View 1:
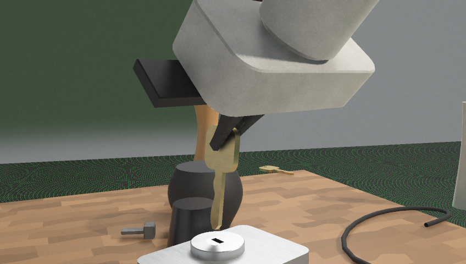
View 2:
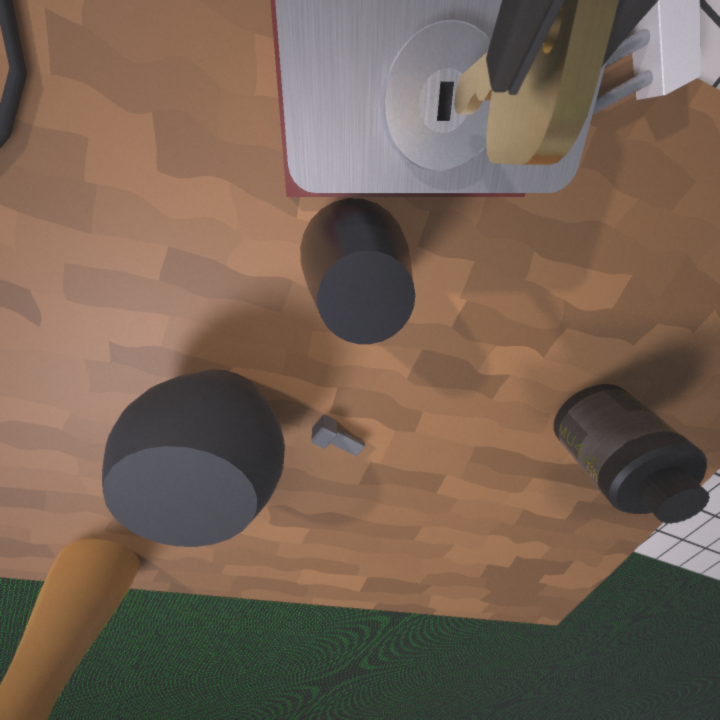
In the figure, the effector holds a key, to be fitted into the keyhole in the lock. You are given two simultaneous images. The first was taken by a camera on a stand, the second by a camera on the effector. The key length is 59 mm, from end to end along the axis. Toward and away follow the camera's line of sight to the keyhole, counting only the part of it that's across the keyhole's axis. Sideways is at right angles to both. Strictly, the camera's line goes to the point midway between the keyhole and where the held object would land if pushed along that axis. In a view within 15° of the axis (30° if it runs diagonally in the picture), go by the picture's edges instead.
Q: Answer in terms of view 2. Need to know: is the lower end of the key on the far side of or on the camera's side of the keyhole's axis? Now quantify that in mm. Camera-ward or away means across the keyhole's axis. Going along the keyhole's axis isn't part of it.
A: Far side, 1.3 mm
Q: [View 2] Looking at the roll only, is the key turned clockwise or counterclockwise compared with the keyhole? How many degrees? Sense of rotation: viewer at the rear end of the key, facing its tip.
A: 0°
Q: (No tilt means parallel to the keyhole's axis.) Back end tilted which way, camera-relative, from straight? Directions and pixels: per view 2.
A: Toward the camera.
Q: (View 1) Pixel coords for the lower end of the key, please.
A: (215,228)
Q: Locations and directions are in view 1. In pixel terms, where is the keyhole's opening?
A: (217,240)
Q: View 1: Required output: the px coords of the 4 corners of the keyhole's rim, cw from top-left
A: (210,239), (215,238), (224,242), (219,243)
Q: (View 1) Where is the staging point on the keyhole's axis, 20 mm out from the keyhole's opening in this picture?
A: (217,207)
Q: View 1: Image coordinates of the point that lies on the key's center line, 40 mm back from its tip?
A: (220,159)
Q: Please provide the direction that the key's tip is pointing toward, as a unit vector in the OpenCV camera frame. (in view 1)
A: [-0.08, 0.99, 0.06]
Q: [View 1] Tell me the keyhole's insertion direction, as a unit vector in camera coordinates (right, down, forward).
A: [0.00, 0.99, 0.13]
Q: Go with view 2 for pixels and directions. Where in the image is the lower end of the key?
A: (460,98)
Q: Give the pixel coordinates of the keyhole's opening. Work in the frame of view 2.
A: (445,101)
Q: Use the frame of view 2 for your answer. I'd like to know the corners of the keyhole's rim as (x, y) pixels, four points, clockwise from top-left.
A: (440,81), (454,81), (450,121), (436,120)
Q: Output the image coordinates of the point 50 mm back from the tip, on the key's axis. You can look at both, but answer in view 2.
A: (554,39)
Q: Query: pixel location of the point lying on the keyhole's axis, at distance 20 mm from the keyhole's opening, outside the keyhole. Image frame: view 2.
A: (473,89)
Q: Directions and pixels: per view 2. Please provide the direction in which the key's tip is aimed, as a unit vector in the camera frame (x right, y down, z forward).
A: [0.02, -0.48, 0.88]
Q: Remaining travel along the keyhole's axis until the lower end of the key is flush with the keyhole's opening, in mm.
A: 7.4 mm
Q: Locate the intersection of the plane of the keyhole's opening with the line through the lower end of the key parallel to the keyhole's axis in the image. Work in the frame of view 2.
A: (450,102)
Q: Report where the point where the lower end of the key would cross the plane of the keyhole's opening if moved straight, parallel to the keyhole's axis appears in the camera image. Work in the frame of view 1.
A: (215,241)
